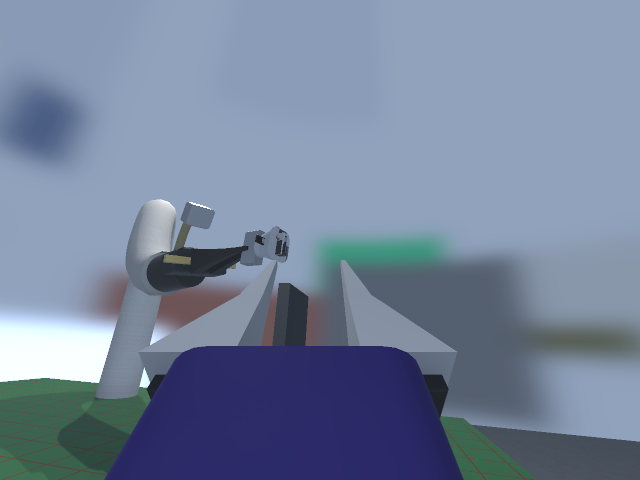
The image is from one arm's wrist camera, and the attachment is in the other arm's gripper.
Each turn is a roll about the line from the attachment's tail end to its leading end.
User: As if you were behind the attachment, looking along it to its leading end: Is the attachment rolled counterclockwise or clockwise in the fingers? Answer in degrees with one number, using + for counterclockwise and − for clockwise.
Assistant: 9.9

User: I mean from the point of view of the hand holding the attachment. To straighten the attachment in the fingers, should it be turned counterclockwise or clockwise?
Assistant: clockwise
